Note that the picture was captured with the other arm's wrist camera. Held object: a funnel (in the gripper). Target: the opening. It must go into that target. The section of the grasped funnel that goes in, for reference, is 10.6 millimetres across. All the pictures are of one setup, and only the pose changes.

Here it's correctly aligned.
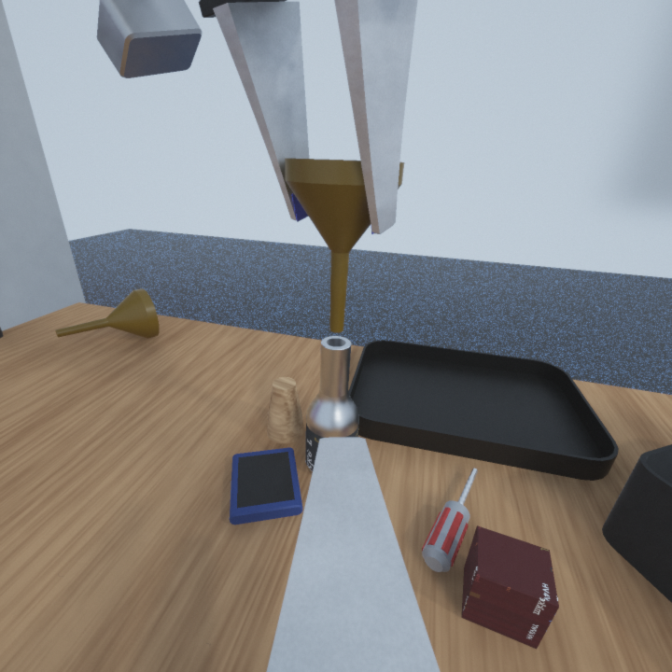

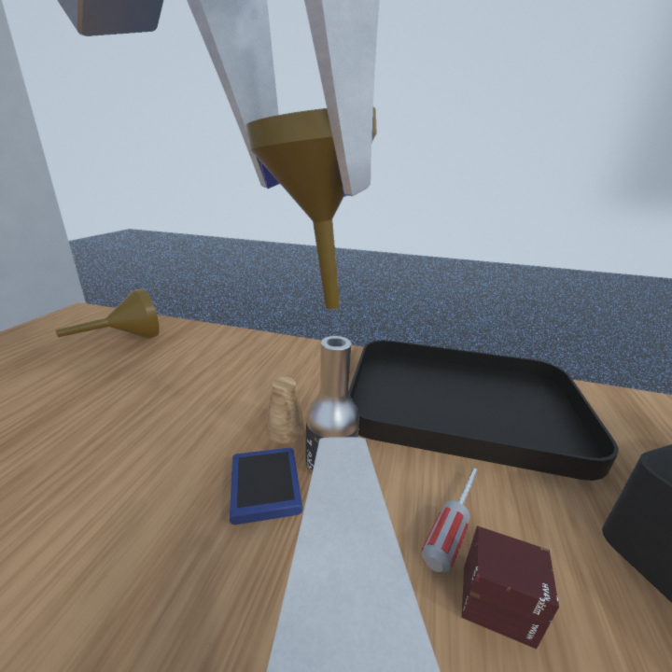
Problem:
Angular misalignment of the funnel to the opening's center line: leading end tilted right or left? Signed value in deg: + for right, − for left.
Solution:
8

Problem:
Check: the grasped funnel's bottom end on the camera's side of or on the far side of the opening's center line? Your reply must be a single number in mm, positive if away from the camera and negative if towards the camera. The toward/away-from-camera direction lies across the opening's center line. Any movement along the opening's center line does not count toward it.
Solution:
-7.3

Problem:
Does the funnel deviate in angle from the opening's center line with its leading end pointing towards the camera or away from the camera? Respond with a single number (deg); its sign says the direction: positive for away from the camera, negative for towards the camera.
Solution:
1
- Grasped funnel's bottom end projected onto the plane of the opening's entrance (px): (331, 347)
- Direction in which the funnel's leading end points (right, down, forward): [0.11, 0.89, 0.44]
